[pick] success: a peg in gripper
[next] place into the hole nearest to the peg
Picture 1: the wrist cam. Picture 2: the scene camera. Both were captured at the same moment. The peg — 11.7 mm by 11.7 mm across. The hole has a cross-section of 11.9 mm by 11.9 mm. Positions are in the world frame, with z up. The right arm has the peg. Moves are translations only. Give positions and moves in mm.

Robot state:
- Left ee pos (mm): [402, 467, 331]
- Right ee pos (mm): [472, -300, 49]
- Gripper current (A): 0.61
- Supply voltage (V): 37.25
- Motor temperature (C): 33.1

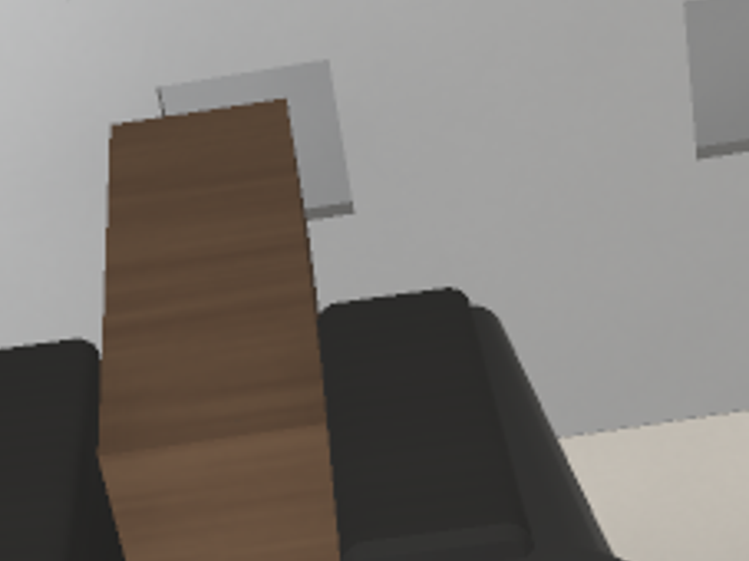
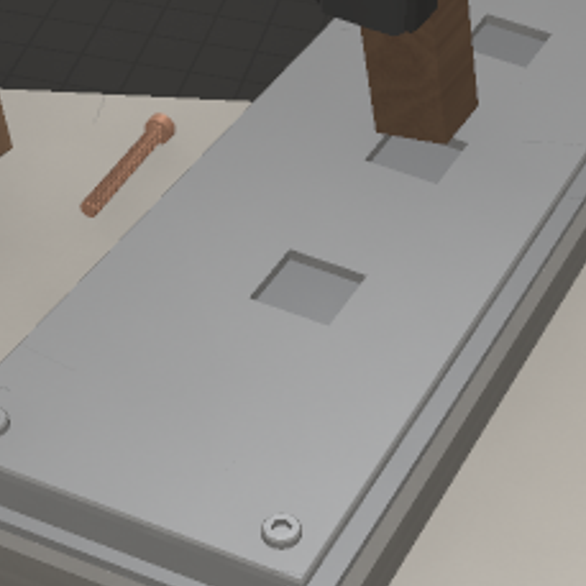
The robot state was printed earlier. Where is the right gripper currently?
[472, -300, 49]
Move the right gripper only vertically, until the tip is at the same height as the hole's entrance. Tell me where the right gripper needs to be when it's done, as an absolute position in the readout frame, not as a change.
[472, -300, 45]
